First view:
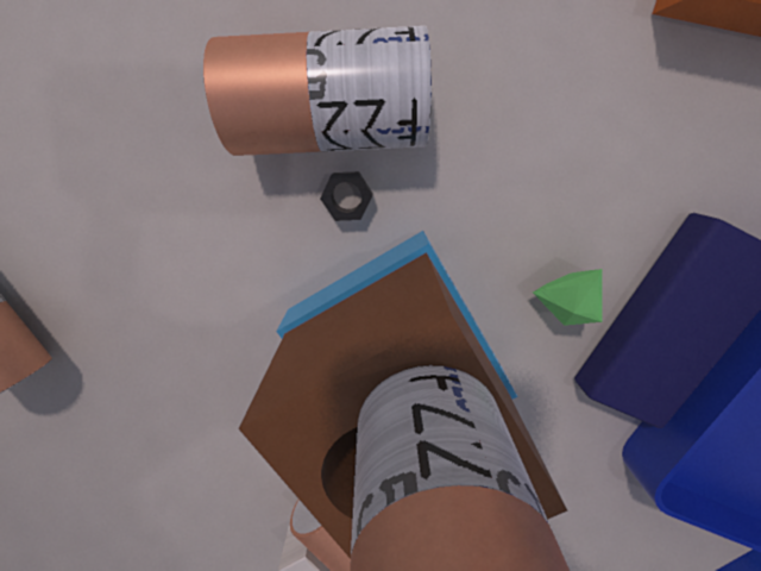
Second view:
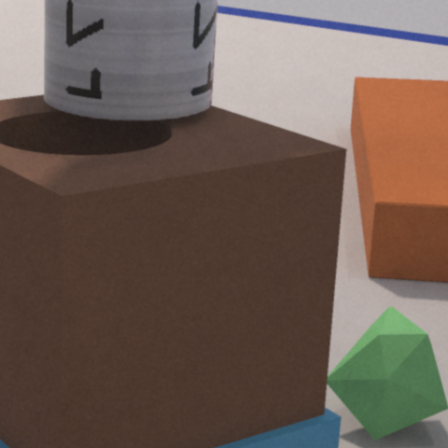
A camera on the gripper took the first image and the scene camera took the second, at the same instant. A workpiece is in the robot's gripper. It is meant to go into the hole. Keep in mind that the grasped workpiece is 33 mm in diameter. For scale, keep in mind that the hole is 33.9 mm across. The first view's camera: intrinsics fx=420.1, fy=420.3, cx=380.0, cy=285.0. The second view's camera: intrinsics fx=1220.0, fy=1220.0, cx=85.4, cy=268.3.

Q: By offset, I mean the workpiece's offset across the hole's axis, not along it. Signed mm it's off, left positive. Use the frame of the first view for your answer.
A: -10.7 mm
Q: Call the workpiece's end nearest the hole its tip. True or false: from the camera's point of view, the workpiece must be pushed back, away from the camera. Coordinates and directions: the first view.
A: True
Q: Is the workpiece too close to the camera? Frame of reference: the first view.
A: Yes.
